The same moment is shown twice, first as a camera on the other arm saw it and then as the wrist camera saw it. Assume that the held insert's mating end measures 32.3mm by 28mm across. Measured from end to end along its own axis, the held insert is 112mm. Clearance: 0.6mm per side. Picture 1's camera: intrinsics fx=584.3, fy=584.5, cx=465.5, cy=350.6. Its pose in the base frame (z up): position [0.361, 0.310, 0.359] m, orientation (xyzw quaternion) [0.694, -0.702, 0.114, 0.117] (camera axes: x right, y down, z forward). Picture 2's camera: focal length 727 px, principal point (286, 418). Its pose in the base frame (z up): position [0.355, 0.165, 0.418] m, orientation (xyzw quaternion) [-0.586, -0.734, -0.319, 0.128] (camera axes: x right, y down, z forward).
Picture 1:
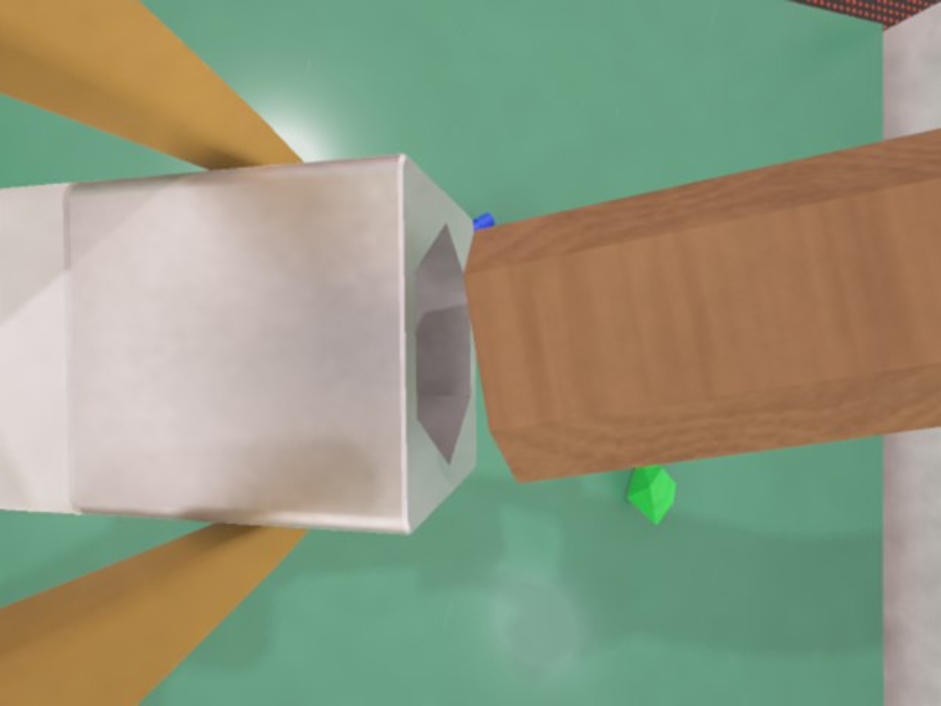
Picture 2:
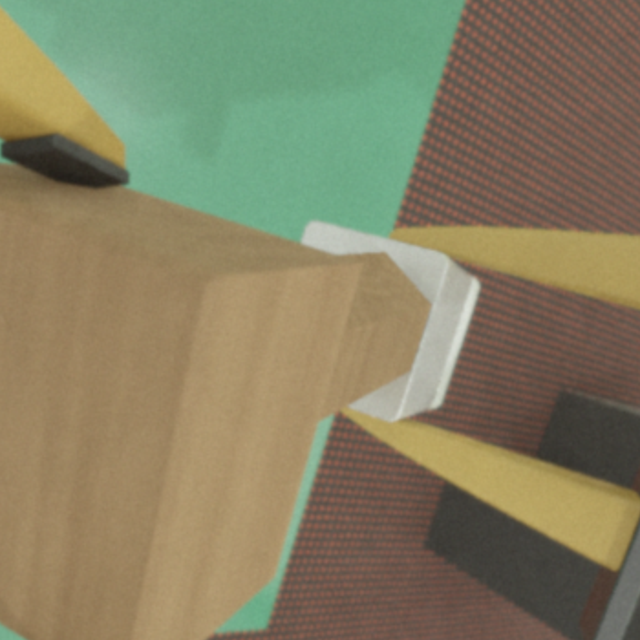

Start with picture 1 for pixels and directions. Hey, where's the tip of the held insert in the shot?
(495, 355)
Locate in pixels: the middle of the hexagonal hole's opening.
(447, 344)
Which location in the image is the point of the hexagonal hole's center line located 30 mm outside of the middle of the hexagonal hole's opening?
(676, 341)
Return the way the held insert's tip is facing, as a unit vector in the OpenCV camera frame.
[-0.97, 0.17, 0.19]
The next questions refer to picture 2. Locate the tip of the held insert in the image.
(366, 319)
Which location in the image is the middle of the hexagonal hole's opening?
(351, 319)
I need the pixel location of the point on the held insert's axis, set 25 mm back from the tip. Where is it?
(324, 331)
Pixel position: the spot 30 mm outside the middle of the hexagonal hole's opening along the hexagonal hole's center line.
(310, 312)
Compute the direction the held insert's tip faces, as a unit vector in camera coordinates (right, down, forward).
[0.44, -0.22, 0.87]
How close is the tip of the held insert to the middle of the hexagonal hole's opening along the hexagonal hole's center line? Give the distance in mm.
7.7 mm
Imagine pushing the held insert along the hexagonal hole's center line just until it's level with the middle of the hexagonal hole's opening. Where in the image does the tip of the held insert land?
(374, 320)
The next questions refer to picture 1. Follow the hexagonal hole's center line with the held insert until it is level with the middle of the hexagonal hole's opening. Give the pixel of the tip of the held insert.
(436, 355)
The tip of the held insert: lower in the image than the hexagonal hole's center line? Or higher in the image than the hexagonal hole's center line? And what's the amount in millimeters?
1.5 mm lower
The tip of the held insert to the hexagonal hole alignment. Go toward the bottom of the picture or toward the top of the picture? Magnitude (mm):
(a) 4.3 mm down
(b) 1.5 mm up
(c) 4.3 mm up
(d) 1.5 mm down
b
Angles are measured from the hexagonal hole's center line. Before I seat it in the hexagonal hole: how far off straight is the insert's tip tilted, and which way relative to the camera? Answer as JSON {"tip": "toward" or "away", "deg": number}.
{"tip": "toward", "deg": 2}
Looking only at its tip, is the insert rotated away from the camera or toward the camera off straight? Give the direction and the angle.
Toward the camera, 2°
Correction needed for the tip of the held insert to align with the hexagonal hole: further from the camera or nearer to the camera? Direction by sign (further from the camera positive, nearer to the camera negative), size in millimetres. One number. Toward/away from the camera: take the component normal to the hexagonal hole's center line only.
5.7
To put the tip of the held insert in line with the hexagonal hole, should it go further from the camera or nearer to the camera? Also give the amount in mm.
5.7 mm further
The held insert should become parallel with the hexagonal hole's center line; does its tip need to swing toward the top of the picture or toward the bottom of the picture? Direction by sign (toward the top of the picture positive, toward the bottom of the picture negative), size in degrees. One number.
9
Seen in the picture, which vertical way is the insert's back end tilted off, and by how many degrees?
Up, 9°
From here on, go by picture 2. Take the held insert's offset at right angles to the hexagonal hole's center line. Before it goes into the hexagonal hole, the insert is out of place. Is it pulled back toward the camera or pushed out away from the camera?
Pulled back
